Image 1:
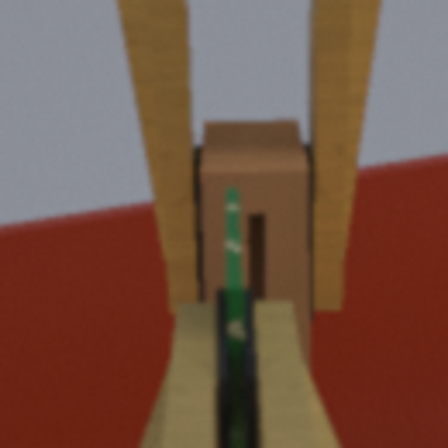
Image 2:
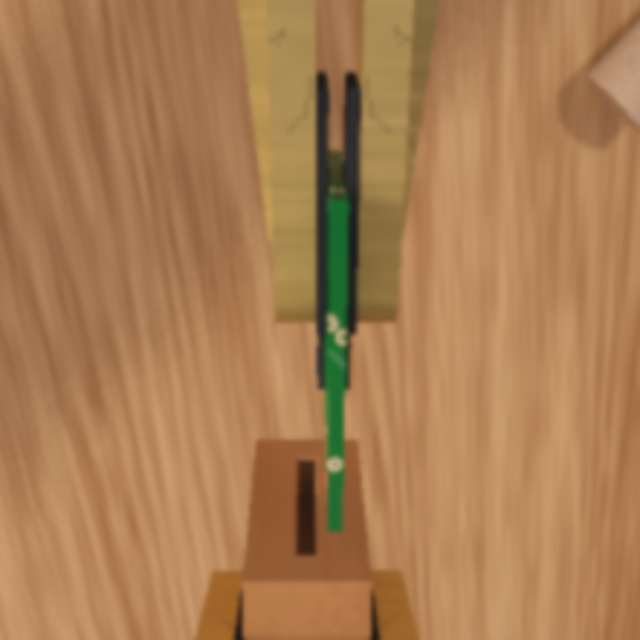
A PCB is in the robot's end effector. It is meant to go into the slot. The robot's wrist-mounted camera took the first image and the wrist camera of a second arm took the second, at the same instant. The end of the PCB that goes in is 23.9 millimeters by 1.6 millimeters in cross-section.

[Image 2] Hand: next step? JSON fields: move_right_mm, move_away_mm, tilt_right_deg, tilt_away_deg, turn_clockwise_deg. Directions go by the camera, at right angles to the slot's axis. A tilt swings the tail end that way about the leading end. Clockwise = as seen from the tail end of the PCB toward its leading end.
{"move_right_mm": -2.9, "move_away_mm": 5.5, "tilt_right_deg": 0, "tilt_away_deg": 0, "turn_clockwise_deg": 0}
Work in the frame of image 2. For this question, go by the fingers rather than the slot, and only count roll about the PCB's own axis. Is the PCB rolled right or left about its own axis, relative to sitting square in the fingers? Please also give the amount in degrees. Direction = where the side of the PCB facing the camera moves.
0.0 deg
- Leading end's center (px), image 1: (234, 281)
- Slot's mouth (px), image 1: (257, 305)
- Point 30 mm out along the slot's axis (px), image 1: (264, 412)
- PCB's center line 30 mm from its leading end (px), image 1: (237, 387)
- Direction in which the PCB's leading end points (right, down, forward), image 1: [-0.04, -0.36, 0.93]
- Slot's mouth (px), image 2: (306, 502)
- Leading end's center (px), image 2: (332, 480)
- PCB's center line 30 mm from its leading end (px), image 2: (335, 201)
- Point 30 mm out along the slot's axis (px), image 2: (306, 243)
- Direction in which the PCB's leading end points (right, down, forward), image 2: [0.00, 0.87, 0.49]
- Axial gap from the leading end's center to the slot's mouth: 5.5 mm
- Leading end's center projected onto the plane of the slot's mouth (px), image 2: (332, 524)
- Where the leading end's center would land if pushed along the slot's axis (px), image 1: (233, 265)
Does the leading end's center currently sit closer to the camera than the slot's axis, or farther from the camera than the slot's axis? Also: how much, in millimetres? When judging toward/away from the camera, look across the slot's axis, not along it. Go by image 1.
Closer, 5.6 mm
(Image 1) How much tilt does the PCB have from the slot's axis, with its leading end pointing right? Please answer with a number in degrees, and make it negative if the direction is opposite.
-0.1
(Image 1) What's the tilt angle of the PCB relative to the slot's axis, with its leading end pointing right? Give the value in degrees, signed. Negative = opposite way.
-0.1
